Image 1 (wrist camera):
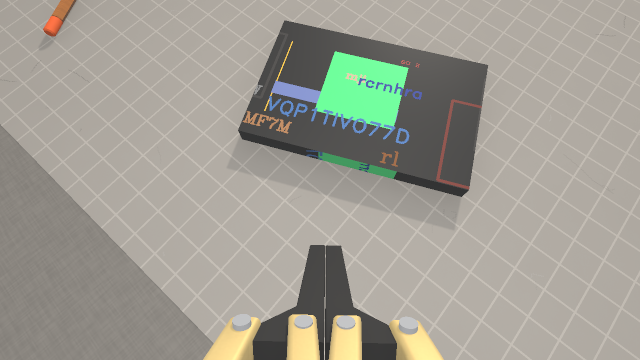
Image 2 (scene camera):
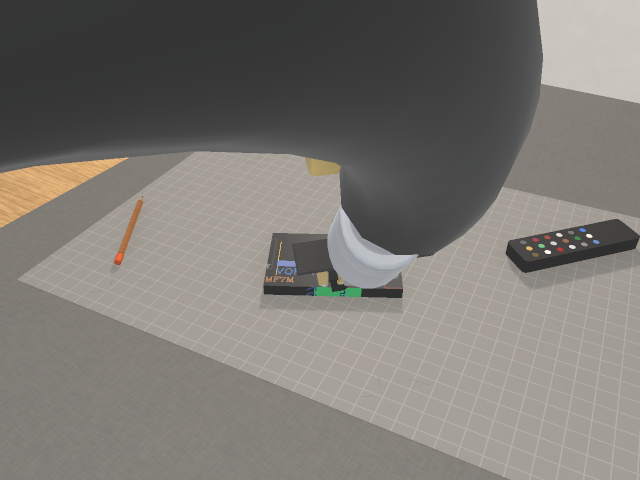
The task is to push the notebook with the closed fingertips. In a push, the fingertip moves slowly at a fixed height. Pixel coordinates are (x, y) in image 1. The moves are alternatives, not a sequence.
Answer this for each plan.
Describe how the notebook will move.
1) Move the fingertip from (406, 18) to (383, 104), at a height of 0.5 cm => It slides, and turns clockwise by about 15° (seen from above).
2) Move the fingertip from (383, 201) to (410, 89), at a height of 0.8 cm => It slides, and turns counterclockwise by about 35° (seen from above).
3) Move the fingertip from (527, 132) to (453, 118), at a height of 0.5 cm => It slides along with almost no turn.
